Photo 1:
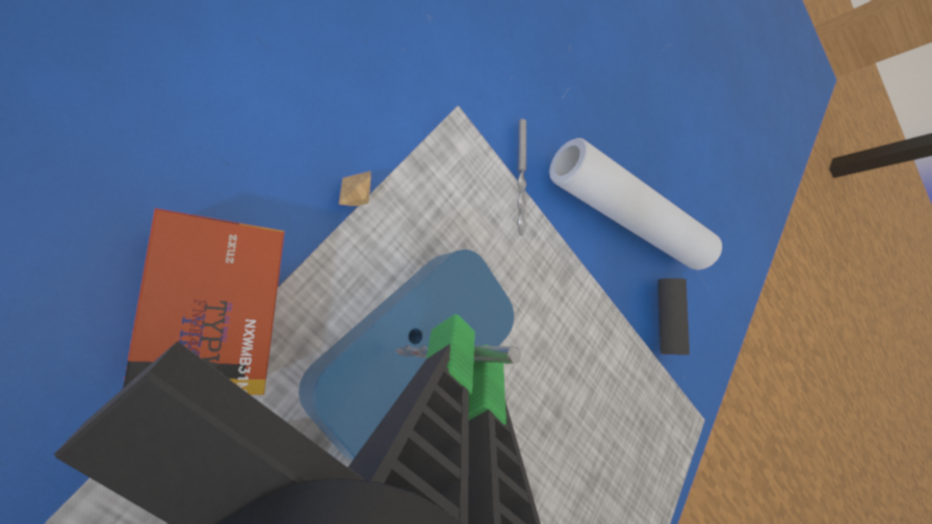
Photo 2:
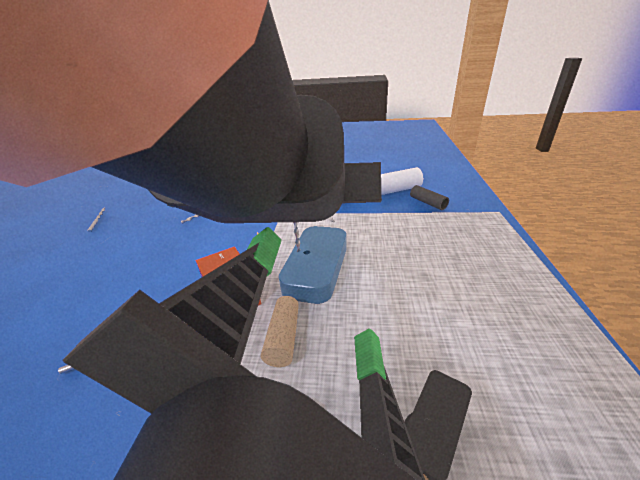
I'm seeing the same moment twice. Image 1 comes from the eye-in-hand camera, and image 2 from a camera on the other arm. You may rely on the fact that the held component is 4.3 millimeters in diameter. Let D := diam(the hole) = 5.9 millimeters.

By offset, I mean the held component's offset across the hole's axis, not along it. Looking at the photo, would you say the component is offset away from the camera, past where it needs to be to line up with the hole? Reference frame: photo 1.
No

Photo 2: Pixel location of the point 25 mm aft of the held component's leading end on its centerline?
[295, 225]

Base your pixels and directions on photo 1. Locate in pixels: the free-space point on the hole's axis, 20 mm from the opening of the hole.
[444, 336]

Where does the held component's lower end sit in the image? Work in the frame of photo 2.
[298, 251]

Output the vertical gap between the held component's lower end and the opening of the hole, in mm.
8.5 mm

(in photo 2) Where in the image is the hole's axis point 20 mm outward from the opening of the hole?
[304, 233]

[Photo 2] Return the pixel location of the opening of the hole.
[306, 252]

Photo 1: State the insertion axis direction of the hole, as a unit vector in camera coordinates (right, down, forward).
[-0.57, 0.13, 0.81]

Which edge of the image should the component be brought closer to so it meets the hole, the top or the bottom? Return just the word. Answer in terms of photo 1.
top

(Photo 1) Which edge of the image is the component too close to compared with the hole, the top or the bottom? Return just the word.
bottom

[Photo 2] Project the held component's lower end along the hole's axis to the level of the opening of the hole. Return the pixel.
[299, 259]

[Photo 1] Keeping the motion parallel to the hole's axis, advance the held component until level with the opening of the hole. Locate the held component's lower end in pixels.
[390, 349]

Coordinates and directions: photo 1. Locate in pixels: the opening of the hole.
[415, 336]

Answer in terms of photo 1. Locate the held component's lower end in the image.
[401, 350]

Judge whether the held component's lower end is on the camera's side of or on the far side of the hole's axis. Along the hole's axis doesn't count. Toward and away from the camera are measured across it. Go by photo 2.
Camera's side

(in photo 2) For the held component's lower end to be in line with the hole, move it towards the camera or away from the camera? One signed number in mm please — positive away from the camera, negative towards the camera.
9.0
